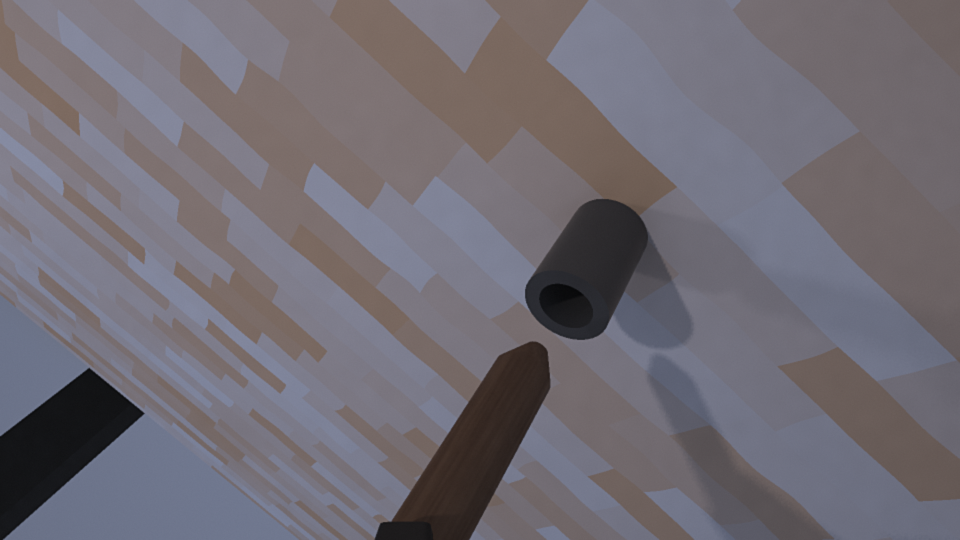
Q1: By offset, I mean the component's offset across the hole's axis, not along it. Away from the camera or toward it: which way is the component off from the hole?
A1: away
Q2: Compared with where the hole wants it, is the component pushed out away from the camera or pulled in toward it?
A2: Pushed out
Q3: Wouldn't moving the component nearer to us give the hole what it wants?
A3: Yes
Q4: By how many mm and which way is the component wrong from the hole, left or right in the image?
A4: 0.6 mm left
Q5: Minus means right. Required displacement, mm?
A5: -0.6 mm
